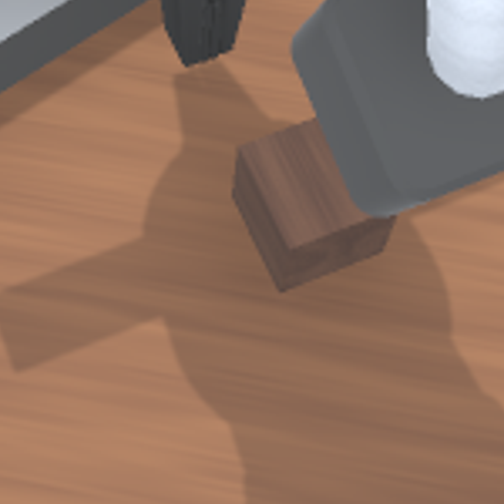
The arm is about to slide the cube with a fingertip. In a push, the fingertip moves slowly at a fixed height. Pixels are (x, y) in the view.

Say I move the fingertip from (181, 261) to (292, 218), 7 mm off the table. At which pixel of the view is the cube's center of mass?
(312, 200)

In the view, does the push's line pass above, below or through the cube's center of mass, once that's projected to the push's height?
Through it

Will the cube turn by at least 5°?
No.
